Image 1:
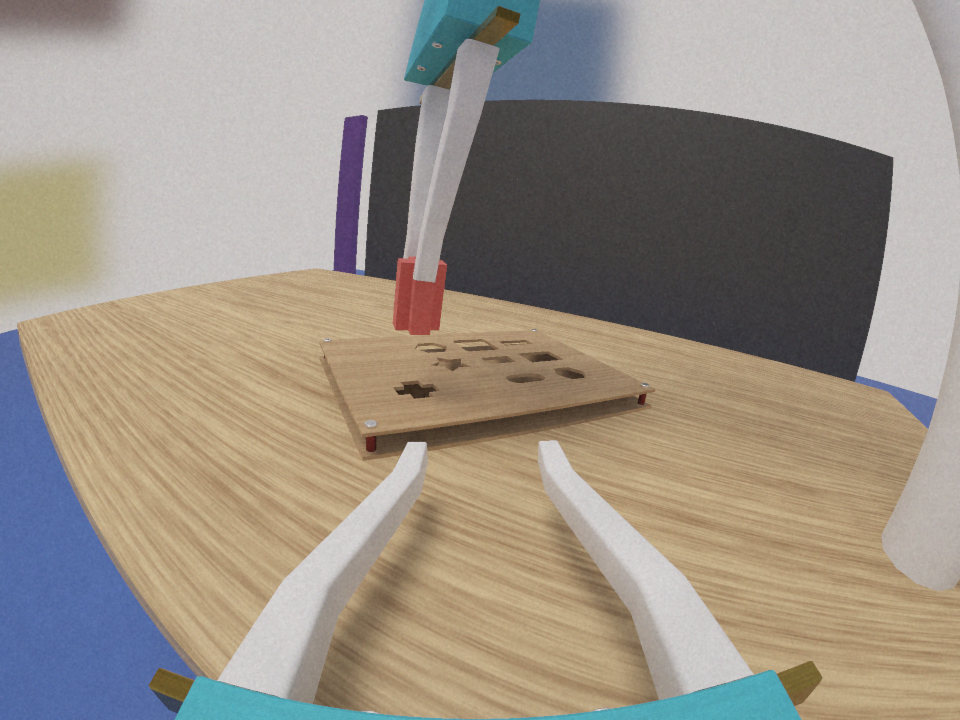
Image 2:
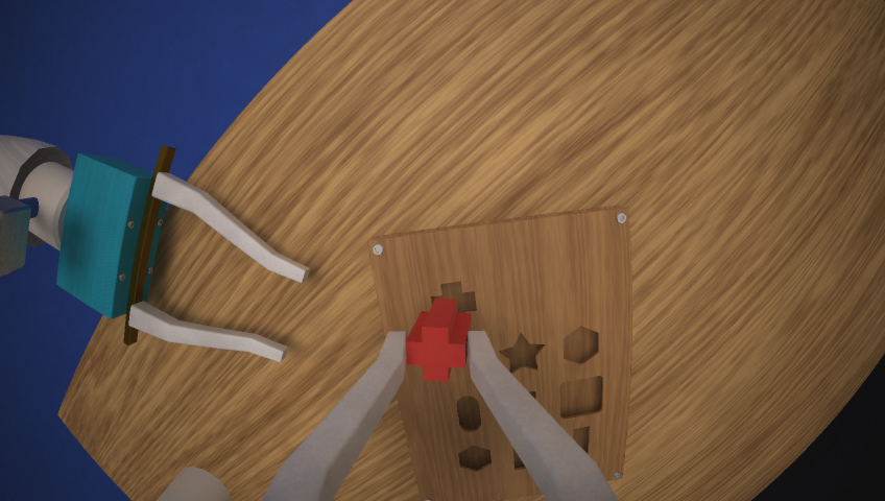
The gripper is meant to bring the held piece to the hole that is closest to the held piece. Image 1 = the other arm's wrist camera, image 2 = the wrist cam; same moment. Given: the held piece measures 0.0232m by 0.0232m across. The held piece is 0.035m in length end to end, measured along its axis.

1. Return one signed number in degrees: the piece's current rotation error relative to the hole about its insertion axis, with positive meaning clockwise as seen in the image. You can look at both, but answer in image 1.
7.6
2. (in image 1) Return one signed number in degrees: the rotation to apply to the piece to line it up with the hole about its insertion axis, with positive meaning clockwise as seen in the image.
-7.6
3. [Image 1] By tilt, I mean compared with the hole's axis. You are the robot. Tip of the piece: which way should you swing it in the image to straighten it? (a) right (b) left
a
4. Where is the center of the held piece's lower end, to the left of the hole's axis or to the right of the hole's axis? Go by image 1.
Left
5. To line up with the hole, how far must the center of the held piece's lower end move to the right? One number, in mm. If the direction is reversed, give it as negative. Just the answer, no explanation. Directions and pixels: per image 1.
2.0
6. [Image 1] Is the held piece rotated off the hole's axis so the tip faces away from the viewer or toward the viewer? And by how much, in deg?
Away, 5.0°
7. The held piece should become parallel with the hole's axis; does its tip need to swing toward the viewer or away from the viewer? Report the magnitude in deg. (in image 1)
Toward, 5.0°
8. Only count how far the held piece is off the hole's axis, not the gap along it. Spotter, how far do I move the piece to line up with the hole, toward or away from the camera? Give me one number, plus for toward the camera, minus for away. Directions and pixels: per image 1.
-3.7 mm
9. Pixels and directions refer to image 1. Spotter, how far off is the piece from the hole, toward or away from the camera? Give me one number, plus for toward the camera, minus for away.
+3.7 mm
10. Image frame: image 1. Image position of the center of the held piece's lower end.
(415,327)
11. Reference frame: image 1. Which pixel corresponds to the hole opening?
(416,389)
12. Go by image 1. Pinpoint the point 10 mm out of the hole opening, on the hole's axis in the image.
(417,372)
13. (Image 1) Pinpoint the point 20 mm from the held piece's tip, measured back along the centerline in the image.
(419,290)
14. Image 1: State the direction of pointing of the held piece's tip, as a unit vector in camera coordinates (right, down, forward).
[-0.15, 0.91, 0.38]
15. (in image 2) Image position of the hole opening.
(453,303)
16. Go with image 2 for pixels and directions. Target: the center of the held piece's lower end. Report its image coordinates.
(446,322)
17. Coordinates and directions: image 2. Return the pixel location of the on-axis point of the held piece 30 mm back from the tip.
(437,349)
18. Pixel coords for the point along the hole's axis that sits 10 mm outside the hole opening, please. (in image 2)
(453,309)
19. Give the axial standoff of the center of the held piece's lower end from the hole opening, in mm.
36.8 mm
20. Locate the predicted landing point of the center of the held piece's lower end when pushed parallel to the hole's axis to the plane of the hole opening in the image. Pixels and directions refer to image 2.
(448,298)
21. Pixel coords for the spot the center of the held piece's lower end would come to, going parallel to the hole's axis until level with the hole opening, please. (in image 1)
(412,391)
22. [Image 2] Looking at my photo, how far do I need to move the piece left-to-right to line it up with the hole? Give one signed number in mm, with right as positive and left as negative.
+3.3 mm
